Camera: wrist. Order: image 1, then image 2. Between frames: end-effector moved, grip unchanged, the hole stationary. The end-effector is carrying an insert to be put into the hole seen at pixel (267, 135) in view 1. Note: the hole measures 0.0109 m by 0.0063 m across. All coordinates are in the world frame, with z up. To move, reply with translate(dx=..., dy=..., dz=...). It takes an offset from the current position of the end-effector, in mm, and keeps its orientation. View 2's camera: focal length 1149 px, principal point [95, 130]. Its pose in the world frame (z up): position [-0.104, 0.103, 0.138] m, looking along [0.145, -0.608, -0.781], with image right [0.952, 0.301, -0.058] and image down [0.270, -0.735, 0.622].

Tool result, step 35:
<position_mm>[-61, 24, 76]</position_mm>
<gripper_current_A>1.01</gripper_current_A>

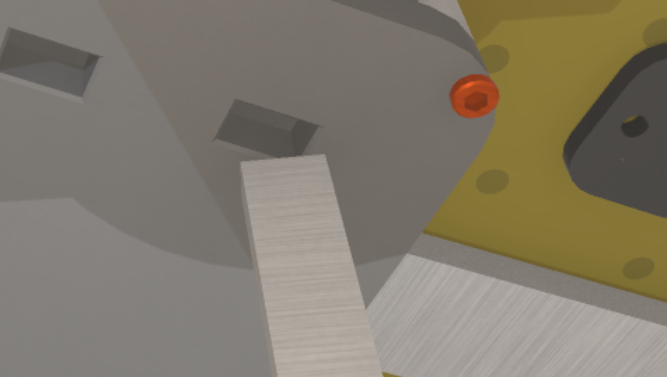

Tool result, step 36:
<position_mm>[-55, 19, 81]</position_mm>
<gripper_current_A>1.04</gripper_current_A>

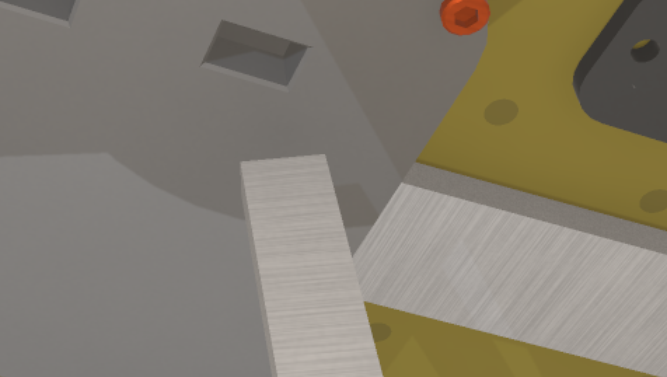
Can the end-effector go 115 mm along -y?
translate(dx=0, dy=-115, dz=0)

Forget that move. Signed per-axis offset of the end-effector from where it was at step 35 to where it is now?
[6, -5, 5]
